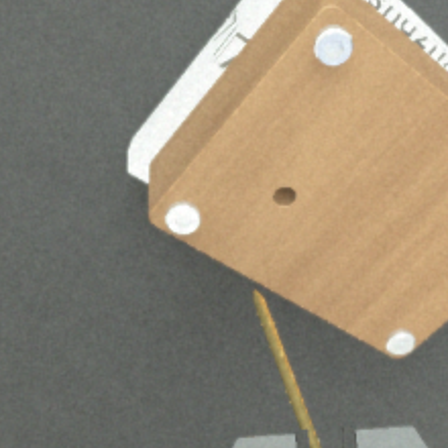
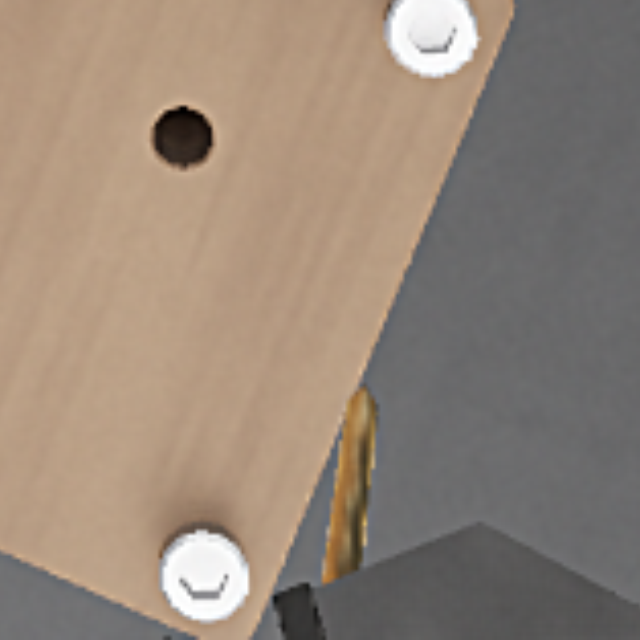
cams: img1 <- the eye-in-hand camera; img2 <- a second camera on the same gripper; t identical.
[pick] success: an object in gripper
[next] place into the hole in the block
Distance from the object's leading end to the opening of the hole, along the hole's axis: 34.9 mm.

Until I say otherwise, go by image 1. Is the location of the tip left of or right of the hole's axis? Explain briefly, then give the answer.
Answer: Tip at [254, 290], hole at [284, 197]
Gap along the axis ≈ 34.9 mm
Pushed straight in, it lands at [239, 171]
Its miss has a component of 40.8 px left
Scale that way ≈ 5.13 px/mm
Offset = 40.8 / 5.13 = 8.0 mm
Answer: Left
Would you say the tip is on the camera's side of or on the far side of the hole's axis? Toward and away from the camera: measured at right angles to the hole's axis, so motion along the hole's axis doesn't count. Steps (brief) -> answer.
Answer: Image 1: tip at [254, 290], hole at [284, 197]
Image 2: tip at [364, 387], hole at [182, 137]
Let g be the gap along the axis, d the offset away from image 1's camera, and s the offset to the right in image 1
s ≈ -7.9 mm
In image 1 it looks 13.9 mm out along the axis: 0.58 g + 0.81 d + 0.03 s = 13.9
In image 2 it looks 14.3 mm out along the axis: 0.3 g - 0.88 d + 0.36 s = 14.3
Solving: g = 34.9 mm, d = -7.6 mm
Answer: Camera's side
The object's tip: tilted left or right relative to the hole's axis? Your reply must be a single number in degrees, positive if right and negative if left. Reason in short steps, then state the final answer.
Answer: Tip at [254, 290]
30 mm back along its center line: [305, 425]
If it were straight, that would be at [272, 429]
The difference has a component of 33.1 px right
At about 7.07 px/mm, that's 33.1 / 7.07 = 4.7 mm
Its tail end leans asin(4.7 / 30) = 9° that way, so its tip points left
Answer: -9
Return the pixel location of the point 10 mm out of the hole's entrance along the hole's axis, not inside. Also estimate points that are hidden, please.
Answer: [290, 227]
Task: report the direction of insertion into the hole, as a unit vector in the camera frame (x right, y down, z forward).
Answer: [-0.15, -0.71, 0.69]
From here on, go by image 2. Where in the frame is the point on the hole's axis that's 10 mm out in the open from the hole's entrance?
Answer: [184, 181]
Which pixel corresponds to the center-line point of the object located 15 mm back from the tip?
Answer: [348, 521]
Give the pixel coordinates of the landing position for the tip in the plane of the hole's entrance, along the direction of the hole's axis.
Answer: [319, 187]
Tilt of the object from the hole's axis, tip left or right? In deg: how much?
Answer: 9° right
